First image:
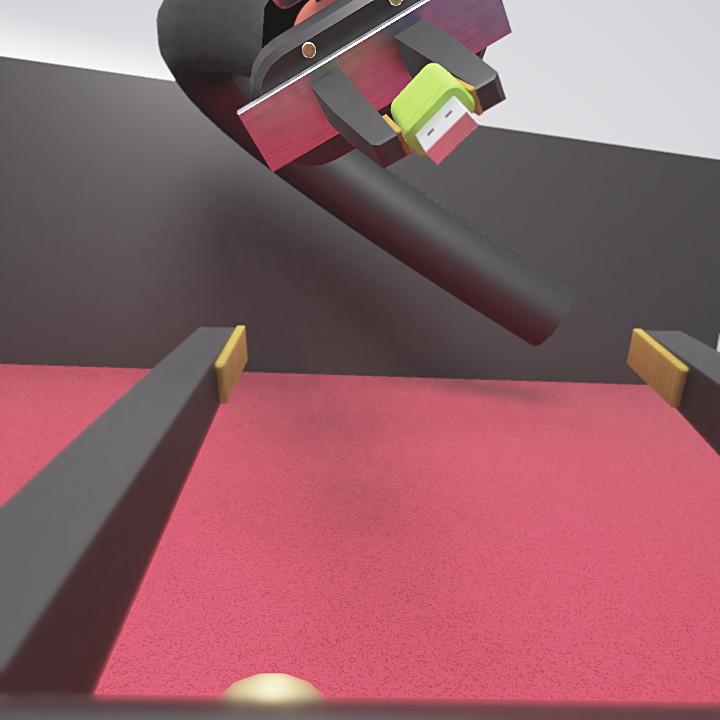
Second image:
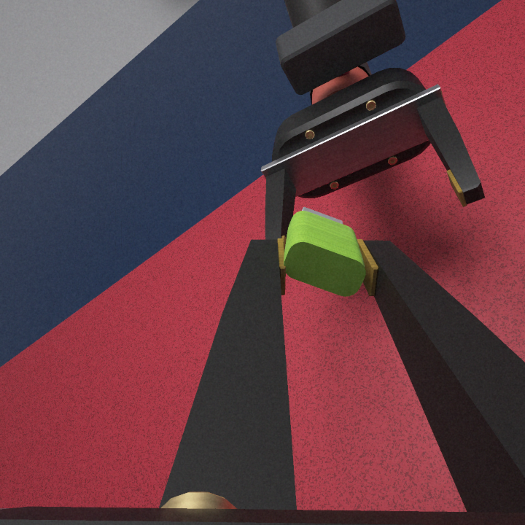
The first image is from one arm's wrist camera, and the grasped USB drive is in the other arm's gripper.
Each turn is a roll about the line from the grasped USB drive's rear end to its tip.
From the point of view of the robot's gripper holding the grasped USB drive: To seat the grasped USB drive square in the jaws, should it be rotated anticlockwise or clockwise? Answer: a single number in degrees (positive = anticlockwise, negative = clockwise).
19

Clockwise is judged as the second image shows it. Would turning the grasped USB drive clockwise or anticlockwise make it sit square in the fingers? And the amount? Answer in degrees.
Anticlockwise, 19°

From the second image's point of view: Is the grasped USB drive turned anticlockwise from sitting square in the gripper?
No
